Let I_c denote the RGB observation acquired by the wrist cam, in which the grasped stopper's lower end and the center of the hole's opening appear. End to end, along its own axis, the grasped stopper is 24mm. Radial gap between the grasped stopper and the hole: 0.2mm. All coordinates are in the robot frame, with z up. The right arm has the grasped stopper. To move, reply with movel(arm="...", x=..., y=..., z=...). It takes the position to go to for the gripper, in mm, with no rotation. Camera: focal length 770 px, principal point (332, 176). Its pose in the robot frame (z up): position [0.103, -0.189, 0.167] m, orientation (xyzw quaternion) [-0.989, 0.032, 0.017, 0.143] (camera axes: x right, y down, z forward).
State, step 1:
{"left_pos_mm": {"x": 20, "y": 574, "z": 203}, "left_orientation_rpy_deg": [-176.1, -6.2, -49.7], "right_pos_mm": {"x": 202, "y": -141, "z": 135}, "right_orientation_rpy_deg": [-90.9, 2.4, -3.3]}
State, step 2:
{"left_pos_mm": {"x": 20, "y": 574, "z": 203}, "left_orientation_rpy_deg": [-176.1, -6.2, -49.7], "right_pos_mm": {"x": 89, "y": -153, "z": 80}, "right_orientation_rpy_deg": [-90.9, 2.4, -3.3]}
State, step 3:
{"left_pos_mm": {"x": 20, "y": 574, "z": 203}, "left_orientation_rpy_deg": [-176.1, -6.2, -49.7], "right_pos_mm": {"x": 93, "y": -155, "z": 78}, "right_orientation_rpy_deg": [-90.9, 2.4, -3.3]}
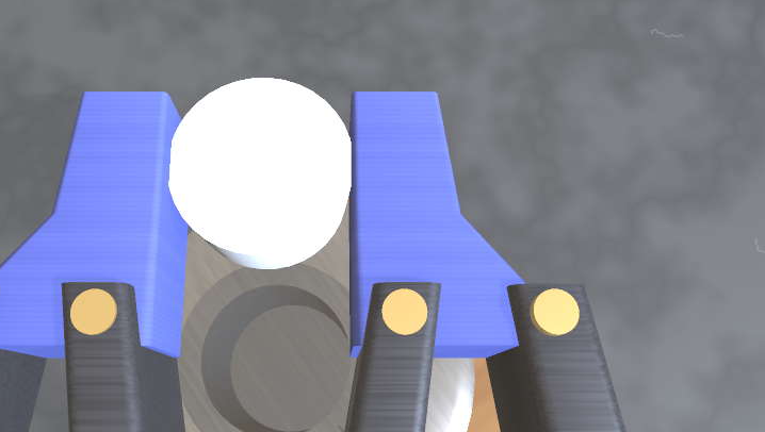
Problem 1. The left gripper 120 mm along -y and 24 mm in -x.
movel(arm="left", x=-4, y=454, z=203)

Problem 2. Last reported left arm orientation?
[-176.1, -6.2, -49.7]

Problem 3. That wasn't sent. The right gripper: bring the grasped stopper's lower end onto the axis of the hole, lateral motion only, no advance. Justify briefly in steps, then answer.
Now at {"x": 93, "y": -155, "z": 78}
Move by {"x": -1, "y": -20, "z": 0}
x: 93 - 1 = 92
y: -155 - 20 = -175
z: 78 + 0 = 78
Answer: movel(arm="right", x=92, y=-175, z=78)
